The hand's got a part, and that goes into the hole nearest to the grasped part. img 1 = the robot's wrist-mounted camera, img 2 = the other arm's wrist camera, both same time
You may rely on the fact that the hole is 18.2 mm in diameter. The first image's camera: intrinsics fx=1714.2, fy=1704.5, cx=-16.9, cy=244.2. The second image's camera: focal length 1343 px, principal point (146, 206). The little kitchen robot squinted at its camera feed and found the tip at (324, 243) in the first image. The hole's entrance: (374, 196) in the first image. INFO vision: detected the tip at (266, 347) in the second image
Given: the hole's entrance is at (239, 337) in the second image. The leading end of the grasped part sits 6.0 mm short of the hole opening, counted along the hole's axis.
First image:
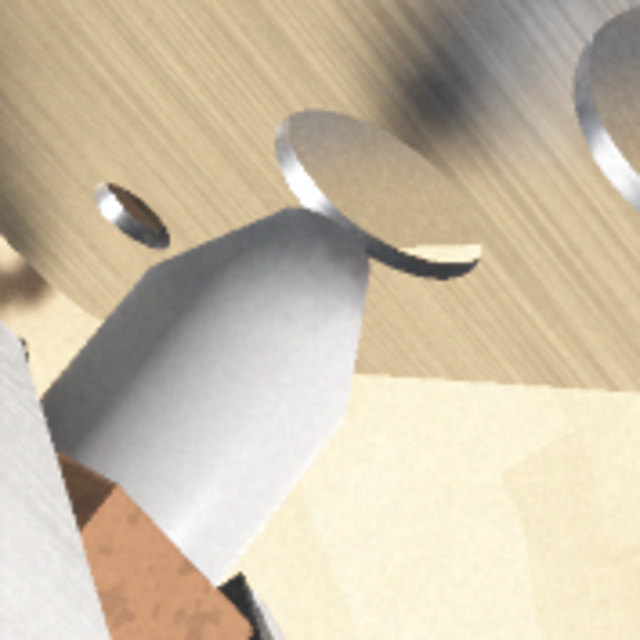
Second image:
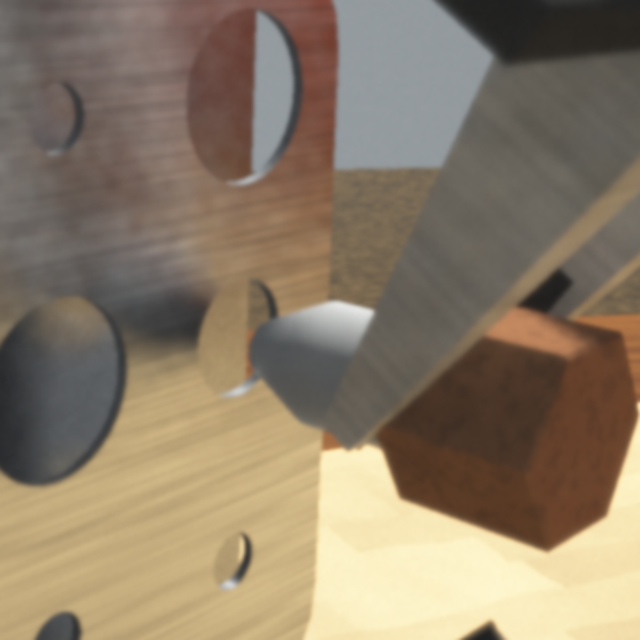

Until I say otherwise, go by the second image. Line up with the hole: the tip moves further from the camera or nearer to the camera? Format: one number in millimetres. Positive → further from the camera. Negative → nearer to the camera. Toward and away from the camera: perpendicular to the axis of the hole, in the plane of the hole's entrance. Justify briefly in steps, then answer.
The second image: tip at (266, 347), hole at (239, 337)
The first image: tip at (324, 243), hole at (374, 196)
Let g be the gap along the axis, d the offset away from the second image's camera, and s the offset downward in the second image
s ≈ 0.2 mm
In the second image it looks 4.1 mm out along the axis: 0.78 g + 0.63 d = 4.1
In the first image it looks -0.8 mm across the axis (right is positive): 0.65 d - 0.76 s = -0.8
Solving: g = 6.1 mm, d = -1.0 mm
So: 1.0
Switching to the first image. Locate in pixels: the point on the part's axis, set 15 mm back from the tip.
(207, 390)
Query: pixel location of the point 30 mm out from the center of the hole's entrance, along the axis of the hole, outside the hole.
(139, 493)
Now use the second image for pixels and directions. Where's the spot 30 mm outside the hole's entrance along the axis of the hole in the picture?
(407, 386)
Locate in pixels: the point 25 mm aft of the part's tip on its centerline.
(410, 389)
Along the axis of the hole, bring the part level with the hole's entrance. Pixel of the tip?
(235, 338)
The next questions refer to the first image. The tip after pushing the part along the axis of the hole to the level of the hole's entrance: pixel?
(368, 188)
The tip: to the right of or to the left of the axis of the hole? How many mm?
0.8 mm left
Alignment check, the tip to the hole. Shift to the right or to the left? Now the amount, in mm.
0.8 mm right
